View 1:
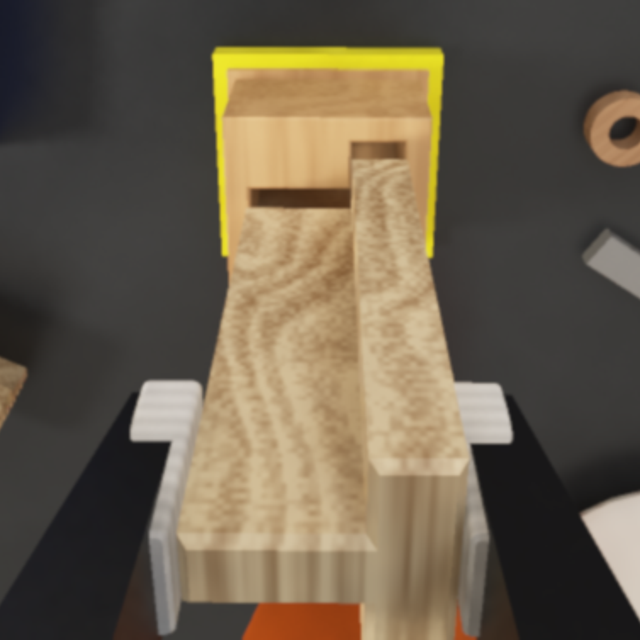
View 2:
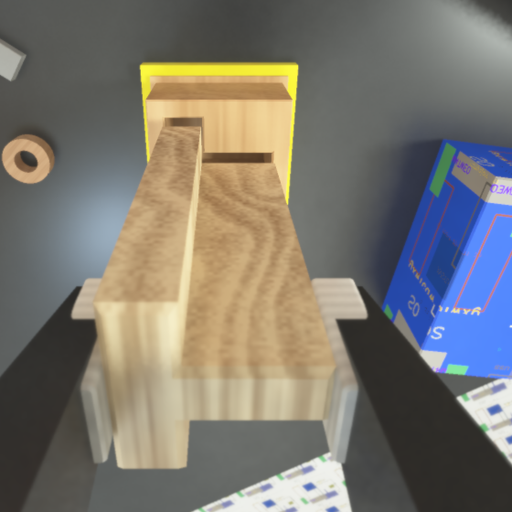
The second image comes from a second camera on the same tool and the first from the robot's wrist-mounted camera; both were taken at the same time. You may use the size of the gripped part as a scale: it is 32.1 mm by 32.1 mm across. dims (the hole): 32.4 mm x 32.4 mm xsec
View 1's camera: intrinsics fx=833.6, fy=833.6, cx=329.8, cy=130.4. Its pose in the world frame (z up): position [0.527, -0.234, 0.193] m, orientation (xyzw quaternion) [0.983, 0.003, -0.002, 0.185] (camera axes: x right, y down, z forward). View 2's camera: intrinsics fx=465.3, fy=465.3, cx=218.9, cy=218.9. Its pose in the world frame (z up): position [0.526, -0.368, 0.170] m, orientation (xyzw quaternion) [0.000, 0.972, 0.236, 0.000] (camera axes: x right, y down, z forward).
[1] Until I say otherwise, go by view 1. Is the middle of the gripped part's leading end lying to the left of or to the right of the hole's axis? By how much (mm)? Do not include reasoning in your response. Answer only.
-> 0.1 mm left
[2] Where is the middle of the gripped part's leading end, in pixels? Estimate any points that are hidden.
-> (325, 228)
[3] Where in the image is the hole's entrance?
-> (326, 212)
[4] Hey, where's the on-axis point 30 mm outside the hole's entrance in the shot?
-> (325, 288)
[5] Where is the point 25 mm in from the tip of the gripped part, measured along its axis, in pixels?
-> (324, 295)
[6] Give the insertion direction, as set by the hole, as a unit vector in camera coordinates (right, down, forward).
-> [0.00, -0.36, 0.93]
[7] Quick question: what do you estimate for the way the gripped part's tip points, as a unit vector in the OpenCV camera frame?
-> [0.00, -0.37, 0.93]
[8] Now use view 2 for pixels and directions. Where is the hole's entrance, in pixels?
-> (219, 169)
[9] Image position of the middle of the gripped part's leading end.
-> (219, 178)
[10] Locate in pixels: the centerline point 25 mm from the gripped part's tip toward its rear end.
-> (219, 215)
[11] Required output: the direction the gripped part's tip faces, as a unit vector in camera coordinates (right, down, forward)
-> [0.00, -0.46, 0.89]
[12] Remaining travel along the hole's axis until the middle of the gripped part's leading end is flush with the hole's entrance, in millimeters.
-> 7.2 mm
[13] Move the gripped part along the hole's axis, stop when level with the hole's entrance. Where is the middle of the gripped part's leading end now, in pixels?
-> (219, 169)
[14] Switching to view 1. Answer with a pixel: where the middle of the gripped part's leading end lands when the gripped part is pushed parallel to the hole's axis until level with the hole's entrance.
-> (326, 212)
